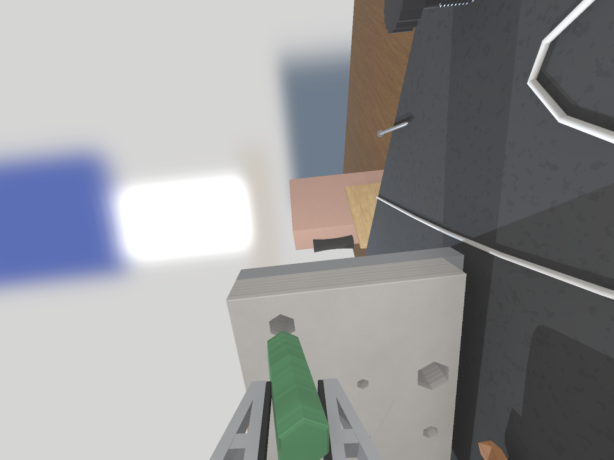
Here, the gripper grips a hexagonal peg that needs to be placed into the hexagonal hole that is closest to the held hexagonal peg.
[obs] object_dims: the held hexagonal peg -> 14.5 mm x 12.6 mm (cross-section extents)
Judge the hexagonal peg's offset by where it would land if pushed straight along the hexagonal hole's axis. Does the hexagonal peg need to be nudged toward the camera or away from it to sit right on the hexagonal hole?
Away from it

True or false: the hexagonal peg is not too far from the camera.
True

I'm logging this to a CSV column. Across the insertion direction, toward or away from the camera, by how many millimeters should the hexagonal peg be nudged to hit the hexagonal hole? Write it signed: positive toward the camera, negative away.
-13.5

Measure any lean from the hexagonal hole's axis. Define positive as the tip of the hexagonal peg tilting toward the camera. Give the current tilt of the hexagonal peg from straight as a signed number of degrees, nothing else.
-11

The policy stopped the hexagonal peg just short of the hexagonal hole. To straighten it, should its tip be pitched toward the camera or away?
Its tip should be pitched toward the camera.

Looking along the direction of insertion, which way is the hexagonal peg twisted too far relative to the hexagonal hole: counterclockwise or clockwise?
clockwise

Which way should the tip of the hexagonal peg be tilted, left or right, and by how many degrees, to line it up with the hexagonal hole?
Right, 9 degrees

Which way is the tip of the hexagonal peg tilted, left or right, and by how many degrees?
Left, 9 degrees

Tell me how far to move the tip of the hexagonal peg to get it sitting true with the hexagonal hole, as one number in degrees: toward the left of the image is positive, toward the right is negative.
-9°

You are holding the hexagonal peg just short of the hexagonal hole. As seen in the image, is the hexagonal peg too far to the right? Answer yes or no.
Yes

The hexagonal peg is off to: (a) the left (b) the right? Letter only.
b
